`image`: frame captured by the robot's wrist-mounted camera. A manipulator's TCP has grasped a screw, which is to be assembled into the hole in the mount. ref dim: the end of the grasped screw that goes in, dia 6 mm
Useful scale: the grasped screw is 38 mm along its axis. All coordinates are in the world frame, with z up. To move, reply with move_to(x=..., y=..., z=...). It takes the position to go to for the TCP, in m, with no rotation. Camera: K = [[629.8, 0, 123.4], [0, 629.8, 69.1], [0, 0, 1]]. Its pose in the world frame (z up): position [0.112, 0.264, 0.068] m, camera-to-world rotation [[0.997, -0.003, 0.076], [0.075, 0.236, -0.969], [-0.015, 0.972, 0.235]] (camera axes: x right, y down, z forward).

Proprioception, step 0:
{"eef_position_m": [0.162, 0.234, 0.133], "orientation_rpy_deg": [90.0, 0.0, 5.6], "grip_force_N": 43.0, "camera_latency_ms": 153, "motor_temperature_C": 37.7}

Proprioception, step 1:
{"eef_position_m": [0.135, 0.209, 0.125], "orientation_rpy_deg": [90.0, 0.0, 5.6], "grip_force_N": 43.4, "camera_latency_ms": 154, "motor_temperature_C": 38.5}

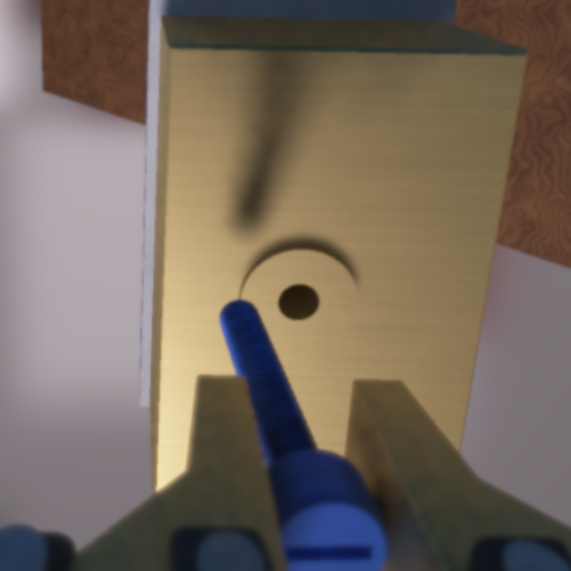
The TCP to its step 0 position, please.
move_to(x=0.162, y=0.234, z=0.133)
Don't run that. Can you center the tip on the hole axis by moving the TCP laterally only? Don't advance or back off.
move_to(x=0.146, y=0.210, z=0.127)
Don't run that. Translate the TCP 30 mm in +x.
move_to(x=0.165, y=0.209, z=0.125)
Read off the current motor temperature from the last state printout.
38.5 C
